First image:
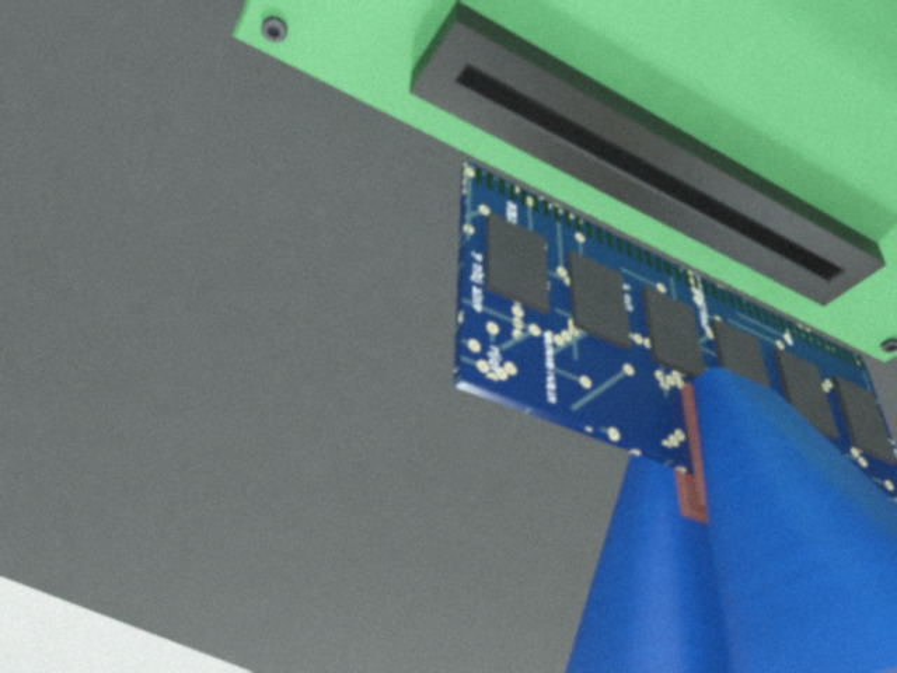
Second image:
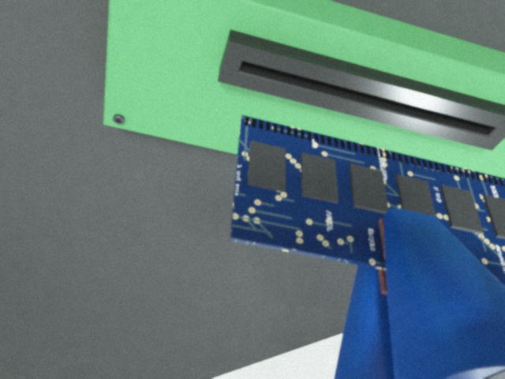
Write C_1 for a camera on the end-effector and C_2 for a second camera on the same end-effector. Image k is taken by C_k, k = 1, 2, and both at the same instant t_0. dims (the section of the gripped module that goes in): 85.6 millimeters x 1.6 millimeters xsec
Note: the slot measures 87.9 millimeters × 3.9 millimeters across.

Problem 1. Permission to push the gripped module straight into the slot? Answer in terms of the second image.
Yes. It's lined up and straight, so push it straight in.
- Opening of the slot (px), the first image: [669, 186]
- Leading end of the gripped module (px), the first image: [685, 272]
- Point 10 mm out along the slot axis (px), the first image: [676, 225]
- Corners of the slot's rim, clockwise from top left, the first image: [468, 65], [843, 270], [827, 282], [455, 83]
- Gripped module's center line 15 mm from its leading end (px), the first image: [699, 343]
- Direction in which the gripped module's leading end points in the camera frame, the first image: [0.03, -0.78, 0.63]
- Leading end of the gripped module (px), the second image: [382, 150]
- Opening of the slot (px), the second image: [373, 101]
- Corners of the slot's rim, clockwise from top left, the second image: [242, 61], [496, 128], [488, 136], [239, 72]
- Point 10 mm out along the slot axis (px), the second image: [377, 123]
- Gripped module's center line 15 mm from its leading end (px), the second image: [389, 190]
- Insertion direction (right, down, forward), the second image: [0.04, -0.78, 0.62]
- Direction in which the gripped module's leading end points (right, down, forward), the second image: [0.04, -0.79, 0.61]
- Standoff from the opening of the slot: 21.1 mm
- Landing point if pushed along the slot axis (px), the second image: [374, 101]
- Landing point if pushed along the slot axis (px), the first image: [668, 186]
